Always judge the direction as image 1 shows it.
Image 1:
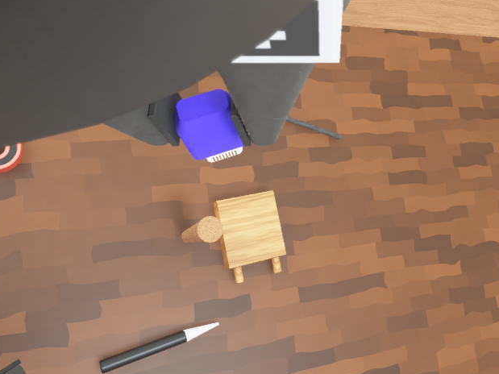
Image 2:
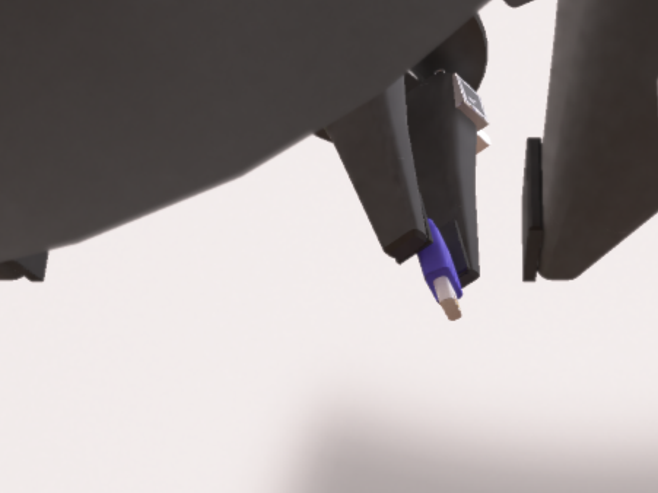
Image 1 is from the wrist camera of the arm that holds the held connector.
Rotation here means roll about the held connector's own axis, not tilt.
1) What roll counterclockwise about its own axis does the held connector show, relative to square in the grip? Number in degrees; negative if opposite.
+19
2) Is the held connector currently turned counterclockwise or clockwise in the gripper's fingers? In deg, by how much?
19 deg counterclockwise
